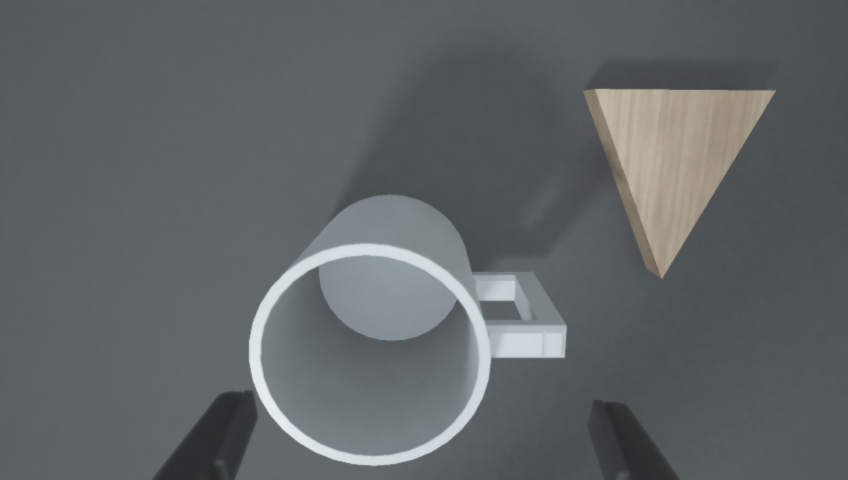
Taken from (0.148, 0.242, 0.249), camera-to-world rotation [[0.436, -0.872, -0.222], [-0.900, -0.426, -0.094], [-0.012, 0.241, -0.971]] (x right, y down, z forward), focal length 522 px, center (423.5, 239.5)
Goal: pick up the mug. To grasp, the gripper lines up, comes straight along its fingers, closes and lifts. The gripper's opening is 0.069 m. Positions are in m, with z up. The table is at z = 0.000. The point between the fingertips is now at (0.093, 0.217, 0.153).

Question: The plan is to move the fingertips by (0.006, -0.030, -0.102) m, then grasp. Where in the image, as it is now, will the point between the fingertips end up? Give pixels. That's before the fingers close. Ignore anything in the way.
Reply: (500, 284)

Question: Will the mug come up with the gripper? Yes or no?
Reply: Yes

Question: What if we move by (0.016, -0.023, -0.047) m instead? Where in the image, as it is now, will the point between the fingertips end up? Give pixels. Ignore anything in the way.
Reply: (520, 306)

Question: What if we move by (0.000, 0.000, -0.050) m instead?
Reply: (425, 315)

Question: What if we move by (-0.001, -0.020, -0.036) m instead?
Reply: (488, 366)

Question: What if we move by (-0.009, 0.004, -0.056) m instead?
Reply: (401, 326)
